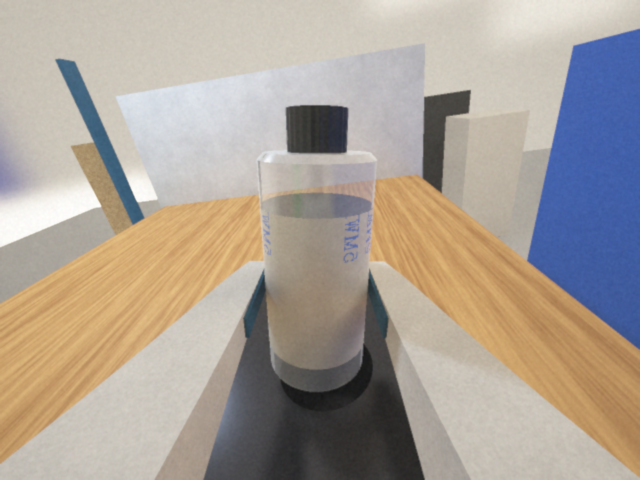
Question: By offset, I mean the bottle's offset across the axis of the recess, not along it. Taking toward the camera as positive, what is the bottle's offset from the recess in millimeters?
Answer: -2.5 mm
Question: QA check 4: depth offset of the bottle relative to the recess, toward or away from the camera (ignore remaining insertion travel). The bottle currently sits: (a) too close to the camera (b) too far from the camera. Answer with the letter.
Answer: b
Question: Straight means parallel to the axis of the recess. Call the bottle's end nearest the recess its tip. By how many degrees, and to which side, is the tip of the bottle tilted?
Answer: 9° to the left
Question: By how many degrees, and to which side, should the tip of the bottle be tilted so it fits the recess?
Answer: 9° to the right
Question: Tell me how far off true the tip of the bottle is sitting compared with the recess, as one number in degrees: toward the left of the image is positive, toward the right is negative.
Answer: 9°
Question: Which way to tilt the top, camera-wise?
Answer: Toward the camera.
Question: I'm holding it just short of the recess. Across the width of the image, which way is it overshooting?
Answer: To the left.
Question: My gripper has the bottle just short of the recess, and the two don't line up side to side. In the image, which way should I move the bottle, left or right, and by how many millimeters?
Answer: Right, 3.0 mm
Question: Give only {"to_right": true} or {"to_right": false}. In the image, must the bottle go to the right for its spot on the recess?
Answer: {"to_right": true}
